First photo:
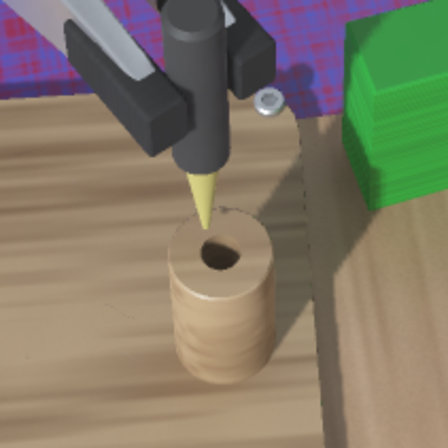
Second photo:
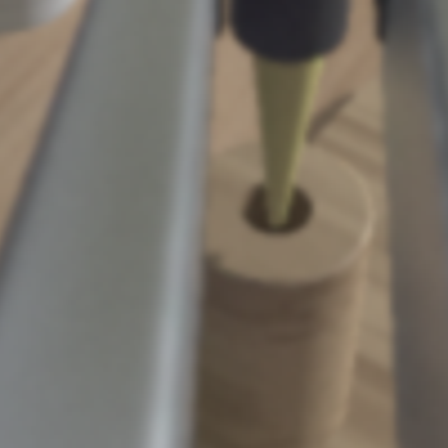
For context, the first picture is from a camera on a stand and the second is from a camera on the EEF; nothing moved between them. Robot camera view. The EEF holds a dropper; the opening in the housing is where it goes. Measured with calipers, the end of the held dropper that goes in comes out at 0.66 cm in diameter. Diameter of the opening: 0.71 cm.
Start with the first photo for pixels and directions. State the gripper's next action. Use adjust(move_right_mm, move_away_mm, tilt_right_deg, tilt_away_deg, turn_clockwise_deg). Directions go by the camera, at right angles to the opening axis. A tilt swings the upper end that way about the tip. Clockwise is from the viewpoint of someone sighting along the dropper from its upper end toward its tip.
adjust(2.3, -3.7, 0, 0, 0)

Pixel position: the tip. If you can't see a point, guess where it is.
(206, 225)

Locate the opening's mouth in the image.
(220, 252)

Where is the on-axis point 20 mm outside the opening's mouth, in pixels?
(217, 192)

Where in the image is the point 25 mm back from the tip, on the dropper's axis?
(201, 149)

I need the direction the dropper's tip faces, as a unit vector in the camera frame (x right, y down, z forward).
[-0.06, 0.63, 0.77]

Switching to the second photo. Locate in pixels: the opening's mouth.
(276, 207)

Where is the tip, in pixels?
(276, 220)

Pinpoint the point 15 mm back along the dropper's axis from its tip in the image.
(283, 106)

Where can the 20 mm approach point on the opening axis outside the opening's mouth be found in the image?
(285, 55)

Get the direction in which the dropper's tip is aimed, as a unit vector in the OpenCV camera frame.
[-0.02, 0.80, 0.60]

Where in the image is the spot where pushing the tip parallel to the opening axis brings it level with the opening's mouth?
(274, 242)

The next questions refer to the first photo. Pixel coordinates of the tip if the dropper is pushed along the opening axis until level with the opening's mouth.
(206, 234)
